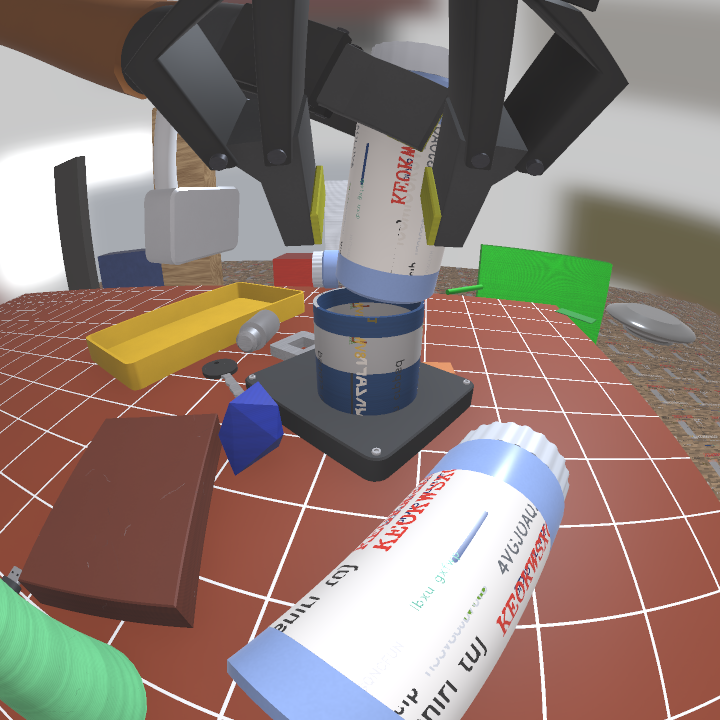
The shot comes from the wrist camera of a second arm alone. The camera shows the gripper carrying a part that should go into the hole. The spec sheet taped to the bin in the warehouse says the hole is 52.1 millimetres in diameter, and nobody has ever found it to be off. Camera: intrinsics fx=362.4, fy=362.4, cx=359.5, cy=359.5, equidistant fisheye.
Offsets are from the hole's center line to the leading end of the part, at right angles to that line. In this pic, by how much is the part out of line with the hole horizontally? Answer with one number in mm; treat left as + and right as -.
-8 mm
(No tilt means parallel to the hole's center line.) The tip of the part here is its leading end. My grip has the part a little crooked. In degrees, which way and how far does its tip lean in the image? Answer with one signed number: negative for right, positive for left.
9°
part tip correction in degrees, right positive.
9
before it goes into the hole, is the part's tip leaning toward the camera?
no
